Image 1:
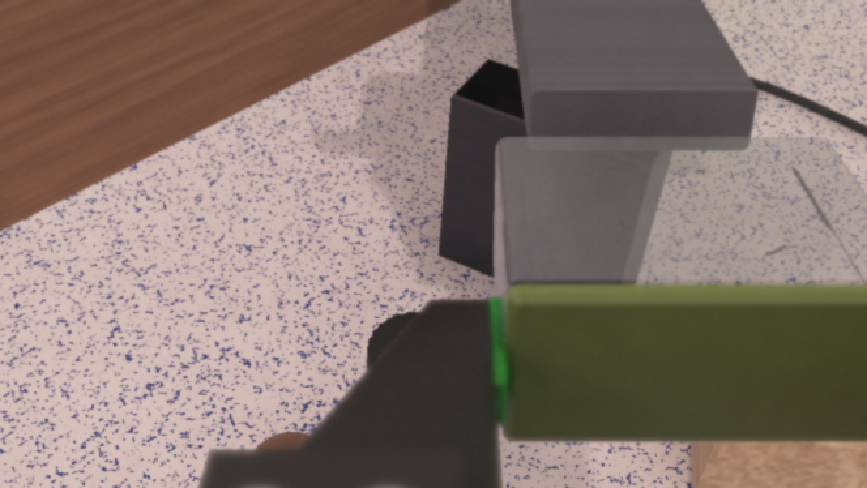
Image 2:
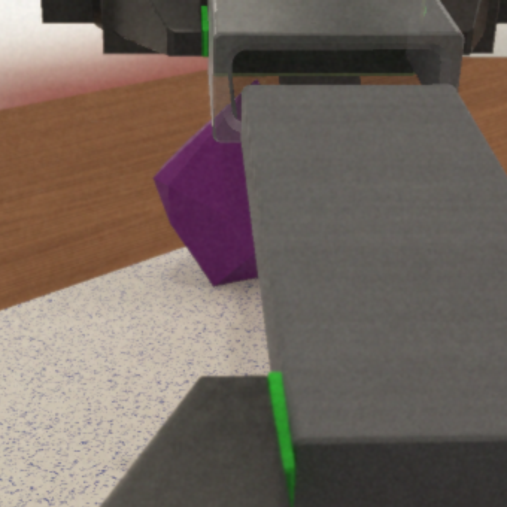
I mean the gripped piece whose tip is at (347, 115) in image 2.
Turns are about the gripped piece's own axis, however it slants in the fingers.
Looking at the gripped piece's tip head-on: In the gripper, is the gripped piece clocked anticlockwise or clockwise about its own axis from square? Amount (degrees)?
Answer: 0°
